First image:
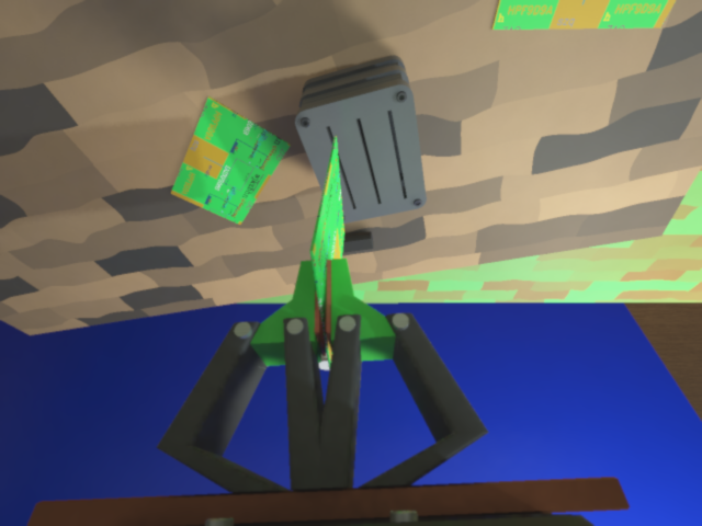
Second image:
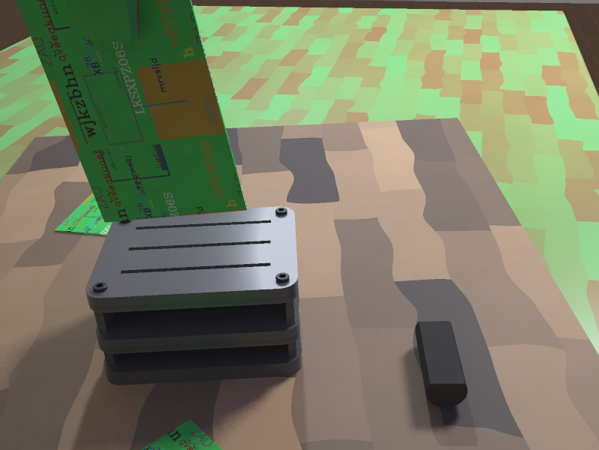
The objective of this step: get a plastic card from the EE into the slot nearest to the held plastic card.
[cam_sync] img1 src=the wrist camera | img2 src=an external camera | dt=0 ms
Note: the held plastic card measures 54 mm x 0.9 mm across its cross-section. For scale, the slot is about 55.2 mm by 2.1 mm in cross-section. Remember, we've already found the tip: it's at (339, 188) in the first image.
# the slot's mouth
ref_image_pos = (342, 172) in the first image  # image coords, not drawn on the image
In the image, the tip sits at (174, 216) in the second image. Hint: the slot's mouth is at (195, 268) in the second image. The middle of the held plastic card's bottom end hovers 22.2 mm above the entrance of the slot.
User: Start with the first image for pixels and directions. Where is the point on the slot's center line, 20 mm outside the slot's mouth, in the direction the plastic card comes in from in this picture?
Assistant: (342, 193)

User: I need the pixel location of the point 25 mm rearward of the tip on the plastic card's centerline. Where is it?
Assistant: (336, 215)

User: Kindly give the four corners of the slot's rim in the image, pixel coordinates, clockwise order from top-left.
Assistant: (326, 127), (329, 126), (356, 208), (353, 209)

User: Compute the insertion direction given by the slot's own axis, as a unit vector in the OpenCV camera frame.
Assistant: [0.00, -0.74, 0.68]

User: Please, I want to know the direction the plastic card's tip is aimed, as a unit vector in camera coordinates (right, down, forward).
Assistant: [0.04, -0.63, 0.78]

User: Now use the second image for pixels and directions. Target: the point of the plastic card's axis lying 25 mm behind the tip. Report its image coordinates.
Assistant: (153, 152)

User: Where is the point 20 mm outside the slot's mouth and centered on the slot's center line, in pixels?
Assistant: (188, 221)

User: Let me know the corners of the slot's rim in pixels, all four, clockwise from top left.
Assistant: (121, 270), (269, 262), (269, 265), (120, 273)

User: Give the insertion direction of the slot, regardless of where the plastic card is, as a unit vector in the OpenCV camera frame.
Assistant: [0.04, 0.86, 0.51]

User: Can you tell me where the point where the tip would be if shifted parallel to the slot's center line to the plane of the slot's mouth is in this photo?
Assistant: (182, 268)

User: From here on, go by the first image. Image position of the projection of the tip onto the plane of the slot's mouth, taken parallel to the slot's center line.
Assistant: (340, 164)

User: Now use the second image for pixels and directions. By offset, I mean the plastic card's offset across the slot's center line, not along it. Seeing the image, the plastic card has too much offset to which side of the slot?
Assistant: The left

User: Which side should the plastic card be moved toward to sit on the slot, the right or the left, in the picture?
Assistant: right

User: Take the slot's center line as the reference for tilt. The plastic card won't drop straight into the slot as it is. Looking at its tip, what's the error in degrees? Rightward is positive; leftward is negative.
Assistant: +9°

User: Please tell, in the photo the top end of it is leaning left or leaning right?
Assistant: left

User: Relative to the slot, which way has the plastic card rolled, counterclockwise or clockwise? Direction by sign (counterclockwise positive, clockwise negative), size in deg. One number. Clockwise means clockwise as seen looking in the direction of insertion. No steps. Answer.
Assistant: -12

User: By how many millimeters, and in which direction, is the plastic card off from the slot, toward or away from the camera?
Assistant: 1.2 mm away from the camera

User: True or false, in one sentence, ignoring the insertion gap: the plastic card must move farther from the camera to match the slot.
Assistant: False, it must not move farther from the camera.
